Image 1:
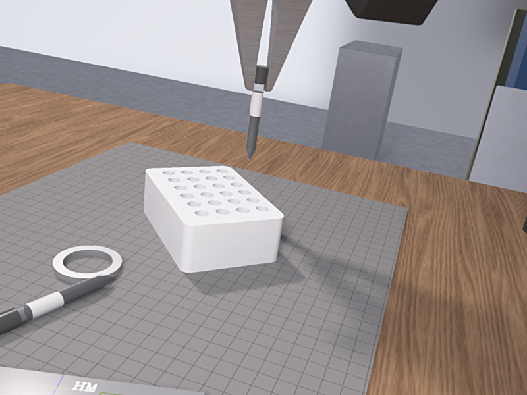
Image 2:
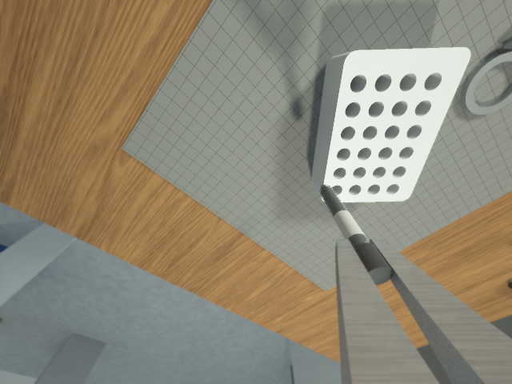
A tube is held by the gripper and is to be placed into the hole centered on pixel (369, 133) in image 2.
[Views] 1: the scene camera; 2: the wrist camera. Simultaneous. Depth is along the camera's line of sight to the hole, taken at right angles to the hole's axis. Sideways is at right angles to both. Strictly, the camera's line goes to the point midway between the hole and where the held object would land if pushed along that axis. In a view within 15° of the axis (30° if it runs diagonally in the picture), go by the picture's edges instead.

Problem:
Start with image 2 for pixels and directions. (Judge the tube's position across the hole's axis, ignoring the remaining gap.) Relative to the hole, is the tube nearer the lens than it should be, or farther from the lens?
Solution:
Nearer
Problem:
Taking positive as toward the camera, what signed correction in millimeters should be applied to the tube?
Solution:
-3.5 mm
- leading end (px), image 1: [249, 159]
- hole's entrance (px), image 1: [226, 193]
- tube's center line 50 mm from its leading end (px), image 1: [257, 92]
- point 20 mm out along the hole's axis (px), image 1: [229, 165]
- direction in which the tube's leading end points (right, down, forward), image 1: [-0.13, 0.92, 0.37]
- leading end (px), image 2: [322, 185]
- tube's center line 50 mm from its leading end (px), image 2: [355, 239]
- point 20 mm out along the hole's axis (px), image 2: [388, 142]
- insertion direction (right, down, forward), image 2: [0.00, -0.50, 0.86]
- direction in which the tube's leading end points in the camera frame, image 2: [0.00, -0.50, 0.86]
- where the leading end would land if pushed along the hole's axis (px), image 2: [317, 176]
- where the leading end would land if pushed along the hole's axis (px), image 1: [247, 175]
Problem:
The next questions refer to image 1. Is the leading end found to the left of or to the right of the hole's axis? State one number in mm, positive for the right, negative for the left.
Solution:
13.4
